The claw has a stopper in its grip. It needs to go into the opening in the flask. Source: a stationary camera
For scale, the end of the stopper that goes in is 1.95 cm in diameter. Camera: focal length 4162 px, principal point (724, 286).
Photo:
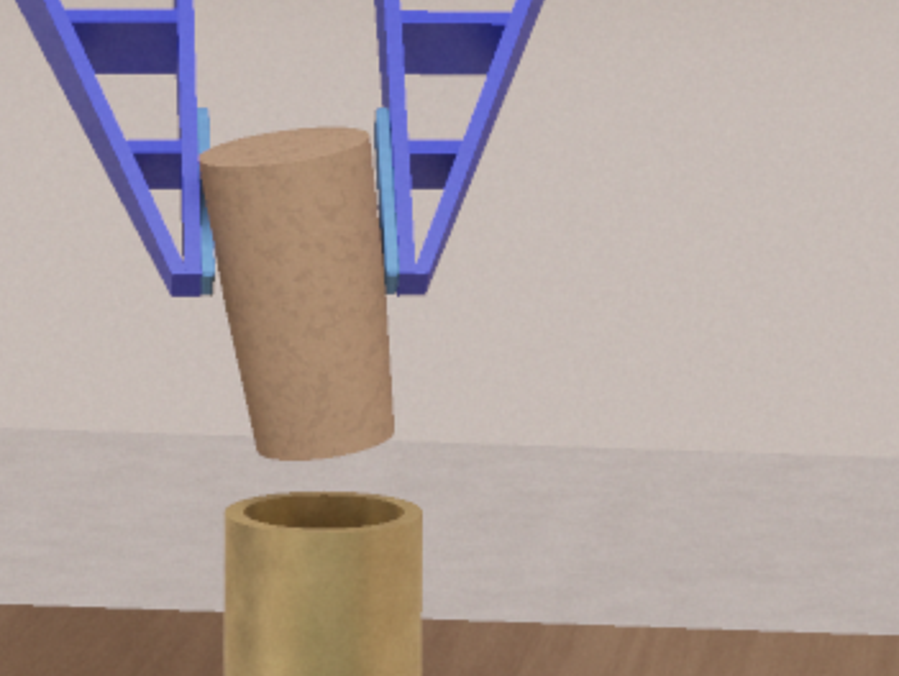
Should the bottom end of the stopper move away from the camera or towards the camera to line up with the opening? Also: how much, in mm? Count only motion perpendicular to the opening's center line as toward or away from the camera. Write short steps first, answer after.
Tip at (325, 440), opening at (323, 511)
Gap along the axis ≈ 9.6 mm
Pushed straight in, it lands at (325, 517)
Its miss has a component of 6.1 px towards the camera
Scale that way ≈ 1.74 px/mm
Offset = 6.1 / 1.74 = 3.5 mm
Answer: away, 3.5 mm
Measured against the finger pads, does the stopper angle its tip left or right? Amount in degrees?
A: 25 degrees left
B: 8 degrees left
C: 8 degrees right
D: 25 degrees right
C
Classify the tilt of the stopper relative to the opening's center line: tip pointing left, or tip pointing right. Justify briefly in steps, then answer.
Tip at (325, 440)
30 mm back along its center line: (291, 201)
If it were straight, that would be at (327, 196)
The difference has a component of 35.5 px left
At about 8.35 px/mm, that's 35.5 / 8.35 = 4.3 mm
Its top leans asin(4.3 / 30) = 8° that way, so its tip points right
Answer: right
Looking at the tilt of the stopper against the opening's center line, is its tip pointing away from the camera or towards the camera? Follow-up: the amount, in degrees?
away, 4 degrees
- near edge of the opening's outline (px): (323, 528)
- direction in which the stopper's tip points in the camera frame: [0.11, 0.97, 0.23]
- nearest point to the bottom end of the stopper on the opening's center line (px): (324, 434)
